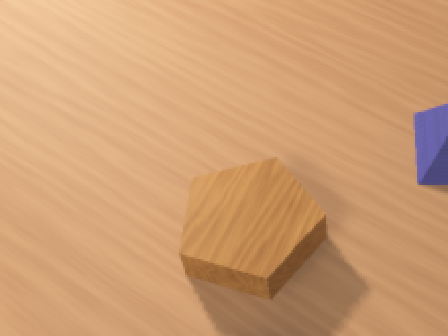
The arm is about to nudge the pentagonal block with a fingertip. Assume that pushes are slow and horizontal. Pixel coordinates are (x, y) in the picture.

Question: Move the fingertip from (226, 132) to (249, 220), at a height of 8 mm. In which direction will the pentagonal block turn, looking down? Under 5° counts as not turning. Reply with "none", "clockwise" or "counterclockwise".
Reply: none
